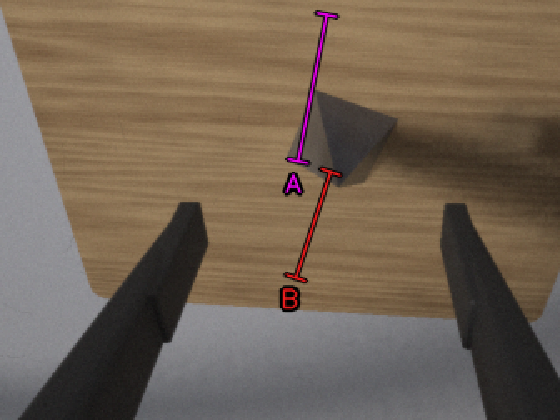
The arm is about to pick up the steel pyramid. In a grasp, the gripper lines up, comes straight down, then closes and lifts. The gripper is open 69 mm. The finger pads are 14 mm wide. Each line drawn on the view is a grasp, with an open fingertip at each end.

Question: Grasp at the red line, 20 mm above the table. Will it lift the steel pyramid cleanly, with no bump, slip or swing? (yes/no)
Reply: no
